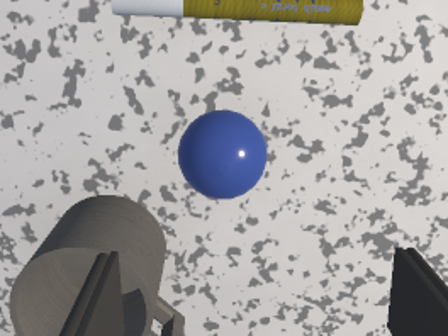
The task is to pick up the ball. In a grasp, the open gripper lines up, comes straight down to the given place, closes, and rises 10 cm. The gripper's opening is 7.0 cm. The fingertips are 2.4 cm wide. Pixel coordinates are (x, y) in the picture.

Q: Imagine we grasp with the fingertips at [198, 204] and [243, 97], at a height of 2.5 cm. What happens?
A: It's held firmly, and lifts cleanly.
